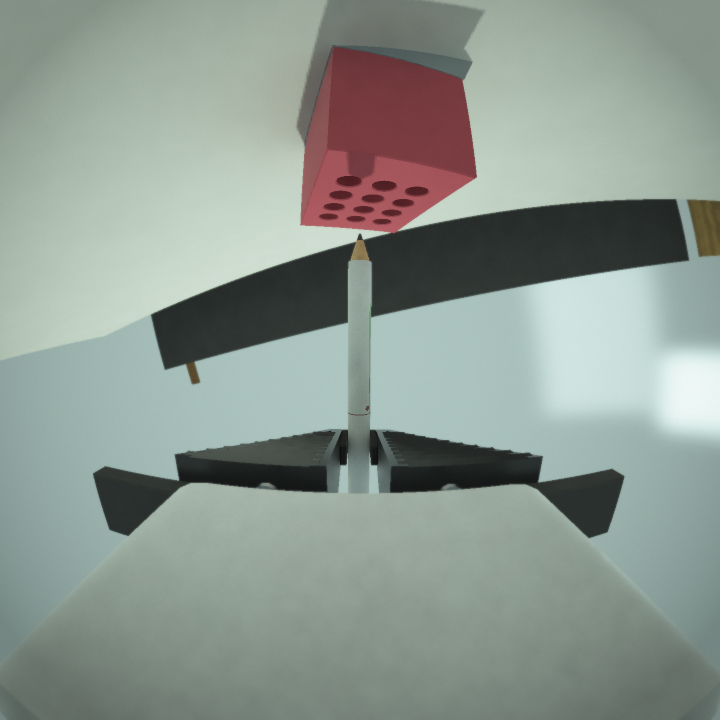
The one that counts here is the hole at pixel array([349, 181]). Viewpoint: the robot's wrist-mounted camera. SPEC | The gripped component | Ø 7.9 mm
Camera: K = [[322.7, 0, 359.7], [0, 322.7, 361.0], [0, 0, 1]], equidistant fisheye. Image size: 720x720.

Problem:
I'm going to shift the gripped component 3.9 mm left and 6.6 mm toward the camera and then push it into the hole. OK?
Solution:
Yes. It's already straight, so go ahead.
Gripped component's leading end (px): [360, 233]
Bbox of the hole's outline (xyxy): [336, 176, 361, 187]
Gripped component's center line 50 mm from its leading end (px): [359, 377]
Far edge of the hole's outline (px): [349, 187]
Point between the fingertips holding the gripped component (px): [358, 438]
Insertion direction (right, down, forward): [0.01, -1.00, -0.10]
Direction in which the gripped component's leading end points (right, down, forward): [0.01, -1.00, -0.10]
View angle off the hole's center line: 64°
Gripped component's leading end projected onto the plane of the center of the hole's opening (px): [360, 189]
